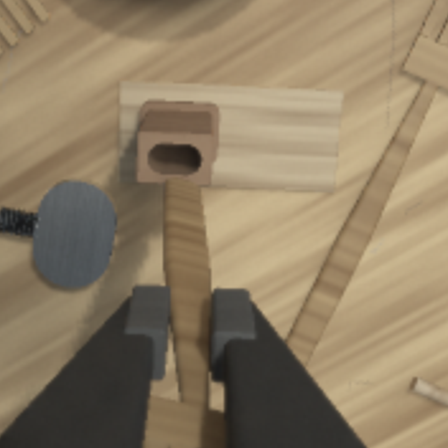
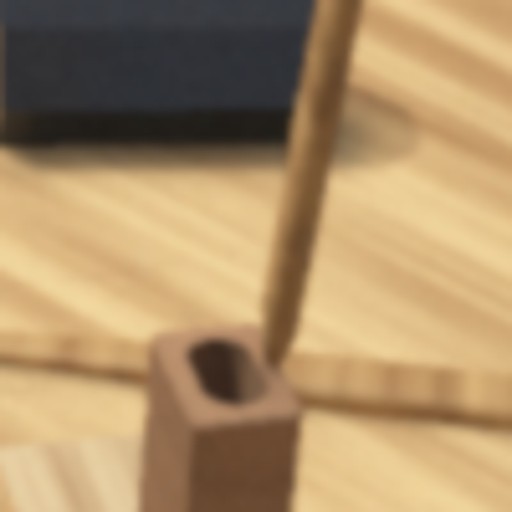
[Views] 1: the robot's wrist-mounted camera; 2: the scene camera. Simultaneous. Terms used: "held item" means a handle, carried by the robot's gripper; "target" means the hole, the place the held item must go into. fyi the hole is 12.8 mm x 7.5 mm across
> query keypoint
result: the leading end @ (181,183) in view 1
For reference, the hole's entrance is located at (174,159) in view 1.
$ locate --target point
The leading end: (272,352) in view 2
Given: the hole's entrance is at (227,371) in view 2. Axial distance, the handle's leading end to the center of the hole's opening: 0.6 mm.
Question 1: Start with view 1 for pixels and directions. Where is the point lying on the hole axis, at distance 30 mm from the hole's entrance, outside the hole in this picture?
(169,188)
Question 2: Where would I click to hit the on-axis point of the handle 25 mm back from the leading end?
(183,221)
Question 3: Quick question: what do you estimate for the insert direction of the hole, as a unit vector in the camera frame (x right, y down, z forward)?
[0.00, -0.31, 0.95]
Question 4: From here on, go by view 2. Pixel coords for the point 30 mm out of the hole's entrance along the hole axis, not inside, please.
(248,134)
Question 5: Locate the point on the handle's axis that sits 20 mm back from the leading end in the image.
(304,191)
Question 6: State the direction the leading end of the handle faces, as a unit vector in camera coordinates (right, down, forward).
[-0.19, 0.82, 0.54]
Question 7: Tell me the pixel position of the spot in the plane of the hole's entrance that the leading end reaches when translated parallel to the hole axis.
(271,357)
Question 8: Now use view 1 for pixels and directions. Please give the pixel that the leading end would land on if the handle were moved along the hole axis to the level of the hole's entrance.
(181,182)
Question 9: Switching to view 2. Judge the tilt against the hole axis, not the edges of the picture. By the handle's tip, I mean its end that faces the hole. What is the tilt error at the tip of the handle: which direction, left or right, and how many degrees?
Left, 5°
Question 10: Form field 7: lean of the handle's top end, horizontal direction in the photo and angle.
Right, 5°
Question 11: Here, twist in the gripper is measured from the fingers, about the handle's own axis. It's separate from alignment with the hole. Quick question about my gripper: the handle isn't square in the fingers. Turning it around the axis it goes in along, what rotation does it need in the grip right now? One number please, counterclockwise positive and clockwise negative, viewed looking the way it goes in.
14°
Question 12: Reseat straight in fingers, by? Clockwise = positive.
-14°
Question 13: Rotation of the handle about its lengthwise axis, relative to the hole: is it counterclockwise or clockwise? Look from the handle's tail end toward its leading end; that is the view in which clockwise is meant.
Clockwise
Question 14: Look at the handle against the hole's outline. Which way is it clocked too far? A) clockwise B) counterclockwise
A
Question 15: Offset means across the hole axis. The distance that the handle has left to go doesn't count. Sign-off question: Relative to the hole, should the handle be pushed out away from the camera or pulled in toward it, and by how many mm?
In toward the camera, 4 mm
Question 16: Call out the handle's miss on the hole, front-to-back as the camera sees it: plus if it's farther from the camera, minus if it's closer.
+4 mm
